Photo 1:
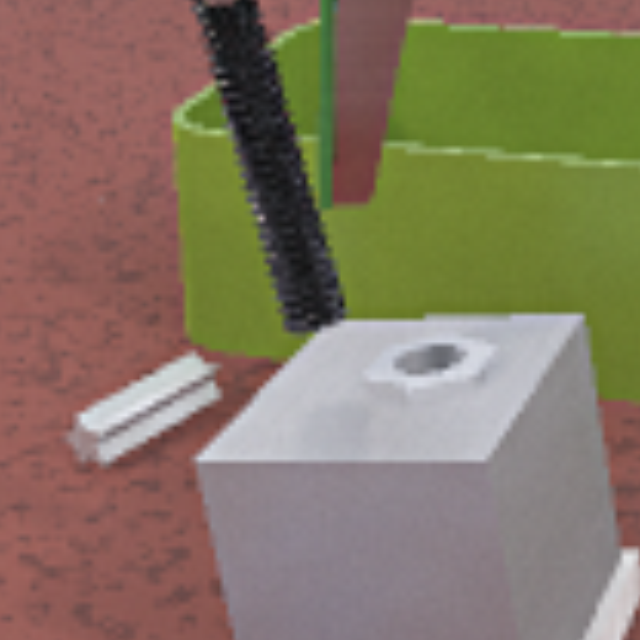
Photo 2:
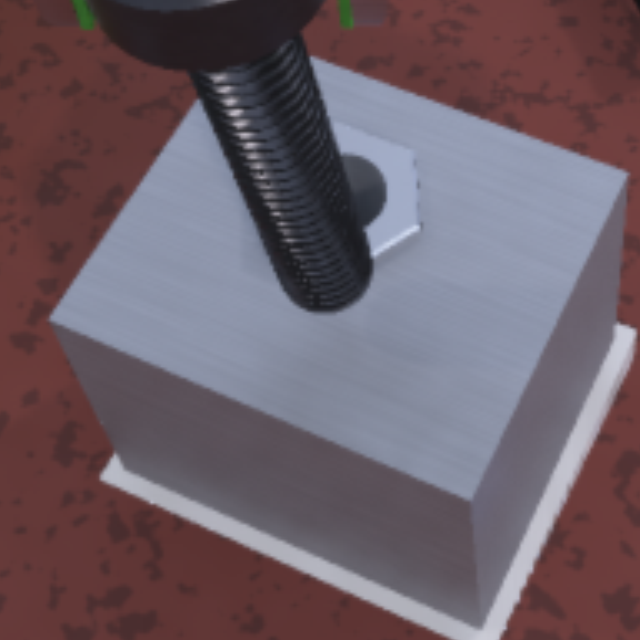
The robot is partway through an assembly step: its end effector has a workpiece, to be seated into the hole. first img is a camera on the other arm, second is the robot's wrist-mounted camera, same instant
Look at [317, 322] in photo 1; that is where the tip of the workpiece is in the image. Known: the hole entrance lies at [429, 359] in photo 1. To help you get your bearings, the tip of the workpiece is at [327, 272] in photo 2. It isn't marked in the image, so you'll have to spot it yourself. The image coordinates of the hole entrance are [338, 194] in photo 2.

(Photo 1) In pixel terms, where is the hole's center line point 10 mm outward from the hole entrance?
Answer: [417, 296]
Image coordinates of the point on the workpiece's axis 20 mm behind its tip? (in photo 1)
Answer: [280, 193]
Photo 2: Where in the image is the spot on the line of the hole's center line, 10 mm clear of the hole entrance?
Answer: [329, 146]
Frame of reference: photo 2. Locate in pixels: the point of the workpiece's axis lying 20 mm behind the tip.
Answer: [294, 184]
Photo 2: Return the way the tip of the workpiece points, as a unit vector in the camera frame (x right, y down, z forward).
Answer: [0.06, 0.52, 0.85]
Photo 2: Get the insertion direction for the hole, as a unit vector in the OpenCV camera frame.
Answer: [0.01, 0.59, 0.81]
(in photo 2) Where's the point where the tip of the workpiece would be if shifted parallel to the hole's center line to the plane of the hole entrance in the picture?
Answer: [336, 313]
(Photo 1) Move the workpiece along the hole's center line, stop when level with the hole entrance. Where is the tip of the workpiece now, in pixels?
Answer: [328, 379]
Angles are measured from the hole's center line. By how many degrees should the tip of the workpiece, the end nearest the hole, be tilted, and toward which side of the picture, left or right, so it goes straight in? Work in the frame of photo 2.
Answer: 4° to the left
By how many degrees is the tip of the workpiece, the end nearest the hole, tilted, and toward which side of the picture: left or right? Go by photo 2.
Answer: 4° to the right
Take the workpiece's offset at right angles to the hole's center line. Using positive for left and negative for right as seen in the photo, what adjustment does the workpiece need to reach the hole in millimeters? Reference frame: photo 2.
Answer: -2.7 mm
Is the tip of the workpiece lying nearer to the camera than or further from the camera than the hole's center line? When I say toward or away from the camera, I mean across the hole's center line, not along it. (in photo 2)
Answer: nearer
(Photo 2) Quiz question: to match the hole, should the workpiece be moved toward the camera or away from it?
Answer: Away from it
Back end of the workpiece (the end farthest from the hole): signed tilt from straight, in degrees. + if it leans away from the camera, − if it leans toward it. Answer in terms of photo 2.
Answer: -4°
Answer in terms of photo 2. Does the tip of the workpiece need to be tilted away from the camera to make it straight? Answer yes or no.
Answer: no
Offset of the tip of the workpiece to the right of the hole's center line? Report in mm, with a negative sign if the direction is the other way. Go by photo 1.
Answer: -15.0
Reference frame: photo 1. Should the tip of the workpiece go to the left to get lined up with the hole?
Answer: no
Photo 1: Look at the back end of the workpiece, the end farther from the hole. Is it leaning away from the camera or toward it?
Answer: Away
